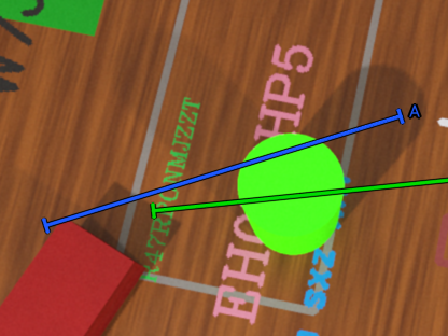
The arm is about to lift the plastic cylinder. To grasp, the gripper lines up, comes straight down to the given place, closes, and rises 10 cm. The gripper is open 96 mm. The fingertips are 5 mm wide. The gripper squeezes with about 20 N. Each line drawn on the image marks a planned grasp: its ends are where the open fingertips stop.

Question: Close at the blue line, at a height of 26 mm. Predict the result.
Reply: A finger catches its edge, and pushes it aside.
